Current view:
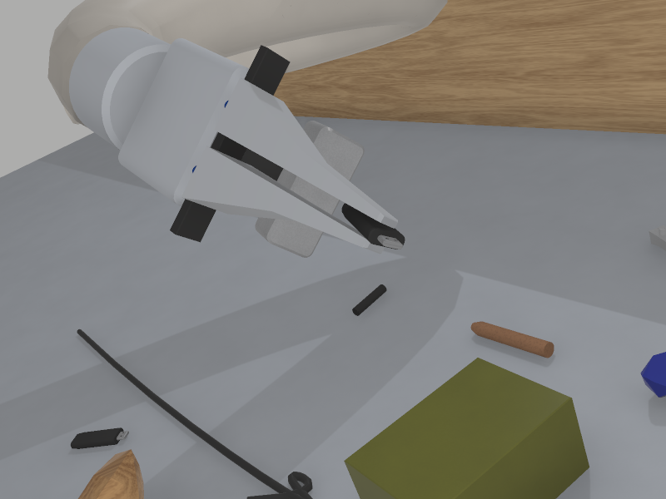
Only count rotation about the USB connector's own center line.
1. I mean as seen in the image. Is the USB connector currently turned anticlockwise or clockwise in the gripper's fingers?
anticlockwise
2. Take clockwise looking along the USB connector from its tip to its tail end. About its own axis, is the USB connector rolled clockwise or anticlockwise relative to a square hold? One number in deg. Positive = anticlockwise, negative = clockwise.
+12
